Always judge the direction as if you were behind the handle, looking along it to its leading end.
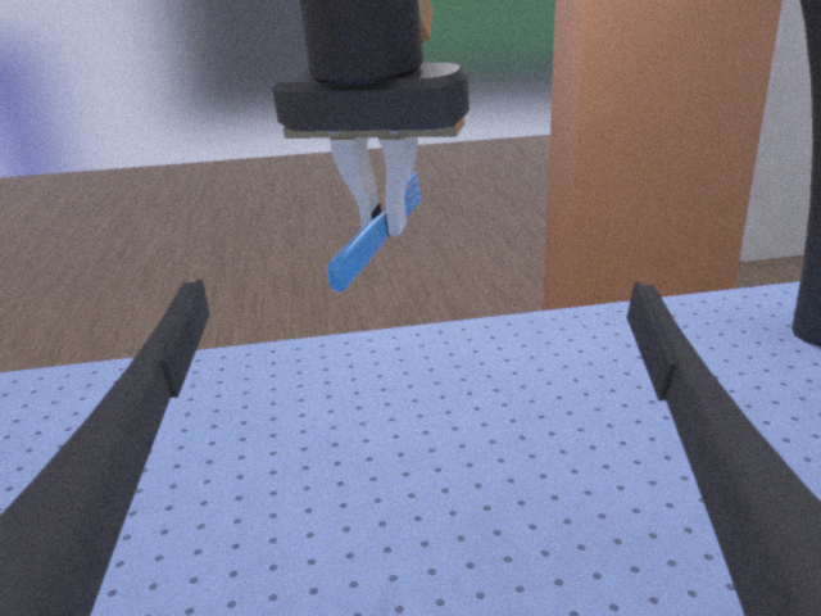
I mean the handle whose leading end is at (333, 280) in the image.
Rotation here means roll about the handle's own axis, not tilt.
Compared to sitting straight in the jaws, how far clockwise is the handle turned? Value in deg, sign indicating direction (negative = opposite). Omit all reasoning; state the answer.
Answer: 7.1
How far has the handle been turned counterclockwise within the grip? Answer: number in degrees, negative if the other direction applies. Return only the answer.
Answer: -7.1
